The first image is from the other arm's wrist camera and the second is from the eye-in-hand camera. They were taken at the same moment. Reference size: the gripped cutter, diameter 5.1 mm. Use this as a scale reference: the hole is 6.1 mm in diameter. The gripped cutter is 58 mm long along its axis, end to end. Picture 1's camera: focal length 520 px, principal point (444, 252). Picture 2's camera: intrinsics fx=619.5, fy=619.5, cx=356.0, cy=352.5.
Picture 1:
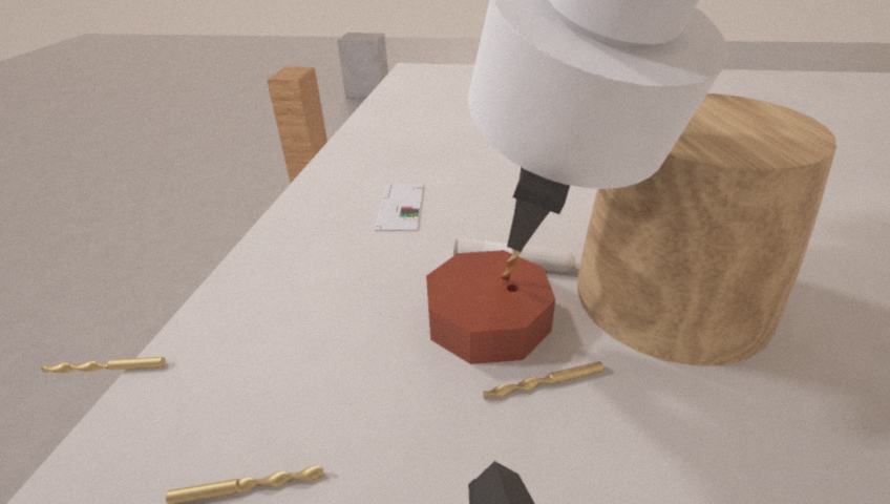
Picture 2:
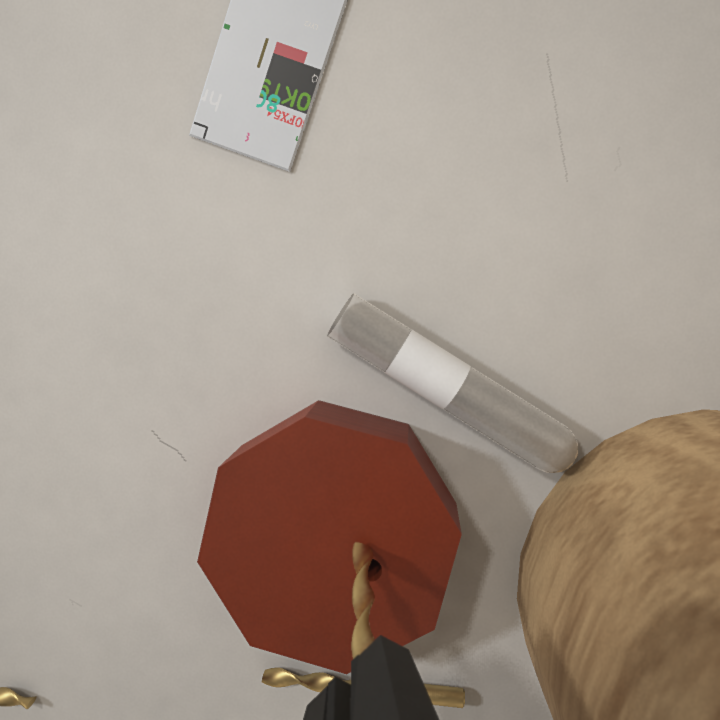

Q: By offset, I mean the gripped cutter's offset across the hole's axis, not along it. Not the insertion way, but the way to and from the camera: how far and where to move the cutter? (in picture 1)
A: 5.2 mm closer to the camera

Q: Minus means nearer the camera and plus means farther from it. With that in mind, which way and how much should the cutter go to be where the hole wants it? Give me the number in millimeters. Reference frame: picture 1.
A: -5.2 mm

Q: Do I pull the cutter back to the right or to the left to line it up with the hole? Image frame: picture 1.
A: right

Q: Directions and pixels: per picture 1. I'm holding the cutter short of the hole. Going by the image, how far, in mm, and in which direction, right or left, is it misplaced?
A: 4.3 mm, left

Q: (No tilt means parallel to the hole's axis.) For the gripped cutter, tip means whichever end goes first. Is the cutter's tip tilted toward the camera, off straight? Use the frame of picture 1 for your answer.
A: No.

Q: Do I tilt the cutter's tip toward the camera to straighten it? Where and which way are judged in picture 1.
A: Yes.

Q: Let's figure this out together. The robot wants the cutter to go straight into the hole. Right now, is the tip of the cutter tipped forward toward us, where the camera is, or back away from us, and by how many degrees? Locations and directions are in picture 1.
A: Back away from us, 14.6 degrees.

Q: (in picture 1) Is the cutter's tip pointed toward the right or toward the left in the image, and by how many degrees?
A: Toward the left, 12.8°

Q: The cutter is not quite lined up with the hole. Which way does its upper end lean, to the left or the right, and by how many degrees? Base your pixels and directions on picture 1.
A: To the right, 12.8°

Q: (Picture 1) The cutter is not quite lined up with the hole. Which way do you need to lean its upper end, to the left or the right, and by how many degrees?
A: To the left, 12.8°
